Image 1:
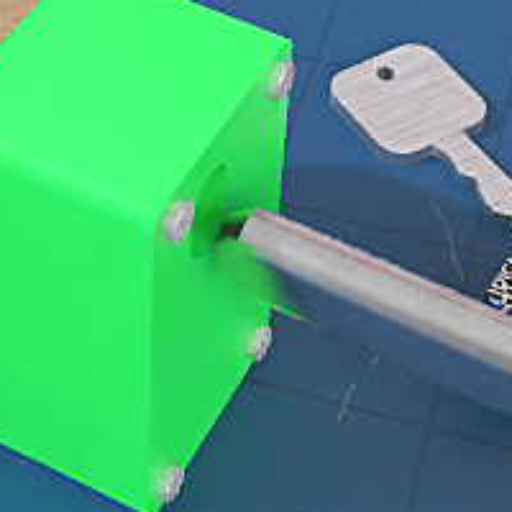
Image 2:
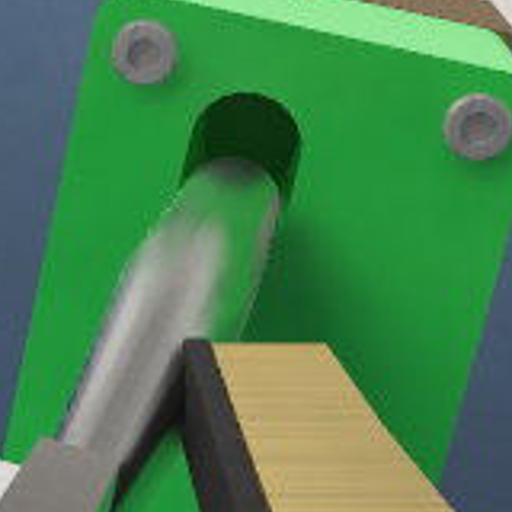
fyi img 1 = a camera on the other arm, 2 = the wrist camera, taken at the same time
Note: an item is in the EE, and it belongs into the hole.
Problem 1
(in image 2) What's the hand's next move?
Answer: Swing the item's tail end 2° down in the image, pivoting on its leading end. Shift the item 1 mm right and 4 mm up in the image. Then slide it straight in.
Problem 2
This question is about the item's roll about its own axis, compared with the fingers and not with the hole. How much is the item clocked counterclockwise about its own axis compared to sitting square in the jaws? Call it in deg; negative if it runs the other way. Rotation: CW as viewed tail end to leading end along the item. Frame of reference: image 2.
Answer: -13
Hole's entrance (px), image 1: (209, 211)
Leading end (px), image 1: (226, 239)
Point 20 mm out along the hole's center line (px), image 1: (332, 264)
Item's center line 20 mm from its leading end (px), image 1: (347, 293)
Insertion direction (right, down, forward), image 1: [-0.89, -0.33, 0.31]
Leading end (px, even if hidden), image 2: (226, 227)
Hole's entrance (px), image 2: (238, 176)
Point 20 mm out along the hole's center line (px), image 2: (225, 221)
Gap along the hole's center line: 3 mm
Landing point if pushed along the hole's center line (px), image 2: (228, 220)
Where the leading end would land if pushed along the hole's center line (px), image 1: (208, 231)
